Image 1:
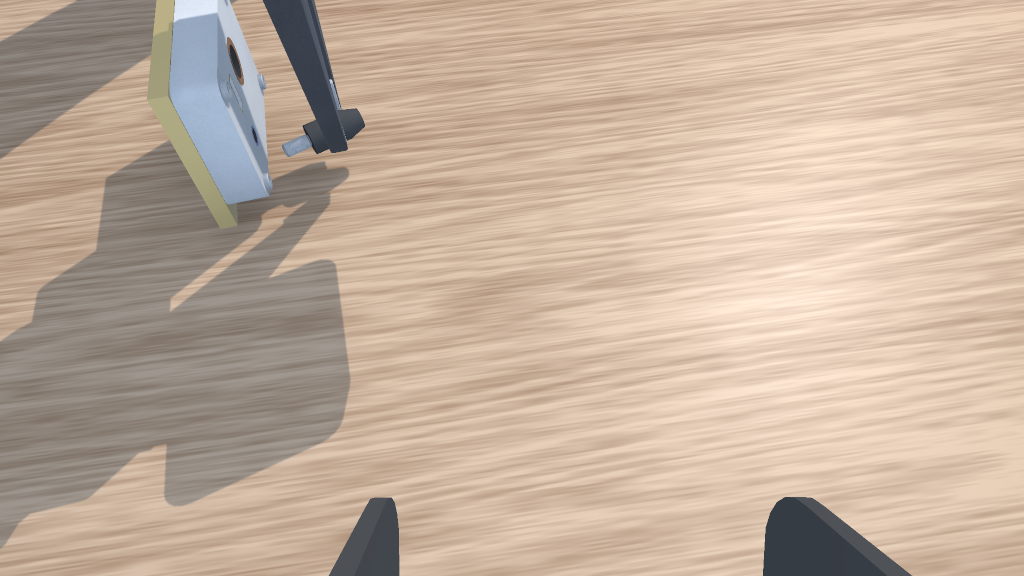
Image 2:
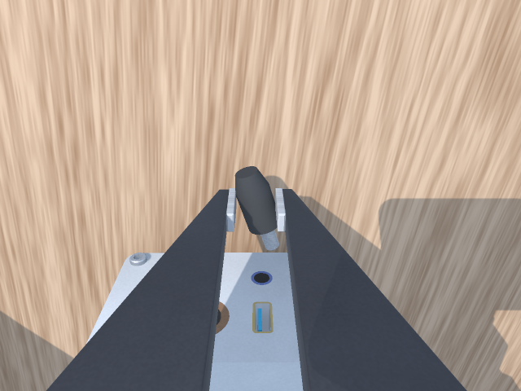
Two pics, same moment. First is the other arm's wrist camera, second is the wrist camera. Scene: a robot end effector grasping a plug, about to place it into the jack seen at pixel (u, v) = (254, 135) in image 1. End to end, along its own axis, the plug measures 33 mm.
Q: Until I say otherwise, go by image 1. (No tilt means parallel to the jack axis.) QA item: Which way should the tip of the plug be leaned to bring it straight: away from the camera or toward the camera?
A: The tip should be leaned 12° away from the camera.

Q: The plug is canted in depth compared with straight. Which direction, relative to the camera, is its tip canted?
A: Toward the camera

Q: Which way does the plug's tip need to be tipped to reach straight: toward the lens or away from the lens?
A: Away from the lens, by 12°.

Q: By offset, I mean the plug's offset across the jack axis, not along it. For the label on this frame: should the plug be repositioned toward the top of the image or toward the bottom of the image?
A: Top

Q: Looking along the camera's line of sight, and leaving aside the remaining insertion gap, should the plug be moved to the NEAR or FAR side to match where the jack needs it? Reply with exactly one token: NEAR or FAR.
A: NEAR

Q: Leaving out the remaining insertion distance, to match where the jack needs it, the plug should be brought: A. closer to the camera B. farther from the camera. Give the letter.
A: A

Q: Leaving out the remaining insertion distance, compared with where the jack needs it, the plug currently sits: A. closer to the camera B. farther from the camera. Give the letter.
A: B

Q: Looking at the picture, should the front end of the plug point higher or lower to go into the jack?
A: higher
